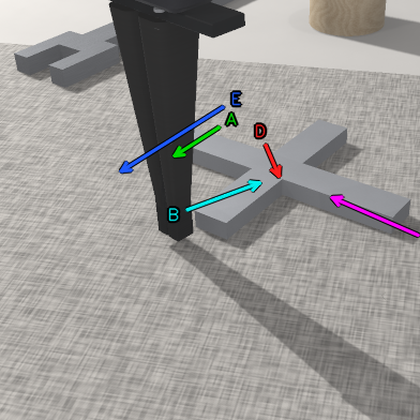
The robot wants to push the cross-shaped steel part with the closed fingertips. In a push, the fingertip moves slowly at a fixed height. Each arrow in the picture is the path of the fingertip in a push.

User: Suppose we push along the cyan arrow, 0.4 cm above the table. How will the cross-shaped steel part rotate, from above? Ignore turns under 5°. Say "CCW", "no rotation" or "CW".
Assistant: CCW
